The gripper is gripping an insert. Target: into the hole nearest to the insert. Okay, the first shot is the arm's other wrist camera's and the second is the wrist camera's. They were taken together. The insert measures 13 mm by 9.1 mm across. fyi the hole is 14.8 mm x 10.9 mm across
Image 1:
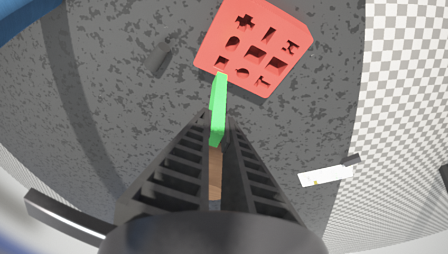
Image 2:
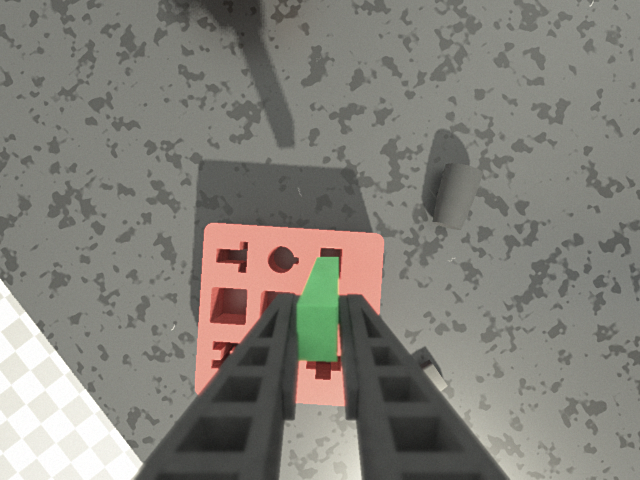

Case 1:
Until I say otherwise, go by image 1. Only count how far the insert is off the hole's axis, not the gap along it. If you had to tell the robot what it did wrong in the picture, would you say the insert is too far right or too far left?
I'd say it's too far right.

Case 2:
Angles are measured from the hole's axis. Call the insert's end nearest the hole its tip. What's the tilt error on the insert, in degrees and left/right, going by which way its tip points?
3° left

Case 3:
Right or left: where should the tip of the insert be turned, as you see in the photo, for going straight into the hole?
right

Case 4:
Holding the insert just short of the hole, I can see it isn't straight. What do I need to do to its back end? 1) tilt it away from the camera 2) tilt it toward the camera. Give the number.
1

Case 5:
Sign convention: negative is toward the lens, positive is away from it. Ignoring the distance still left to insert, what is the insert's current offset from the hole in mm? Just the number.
-2

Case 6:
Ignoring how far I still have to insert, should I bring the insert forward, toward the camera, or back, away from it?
I should bring it back.

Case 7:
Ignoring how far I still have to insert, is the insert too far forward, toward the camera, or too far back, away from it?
It's too far forward.

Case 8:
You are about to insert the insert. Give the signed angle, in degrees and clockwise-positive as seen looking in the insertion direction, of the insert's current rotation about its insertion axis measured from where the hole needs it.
-4°
